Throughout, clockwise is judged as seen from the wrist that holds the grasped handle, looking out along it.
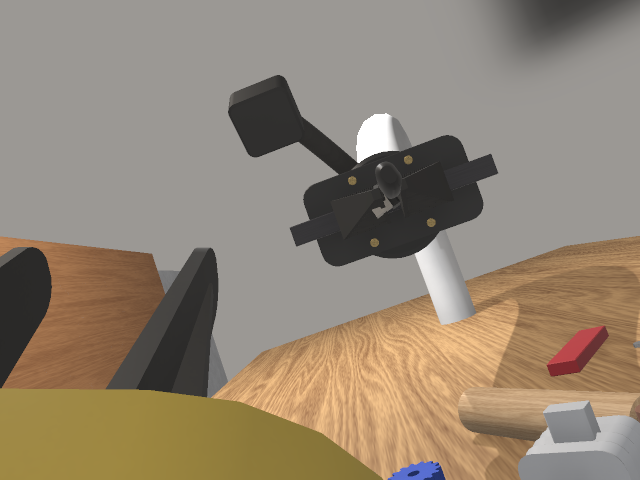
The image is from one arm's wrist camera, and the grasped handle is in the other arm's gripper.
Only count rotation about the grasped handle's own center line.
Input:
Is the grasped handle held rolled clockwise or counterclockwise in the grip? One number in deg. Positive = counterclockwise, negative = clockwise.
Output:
-17
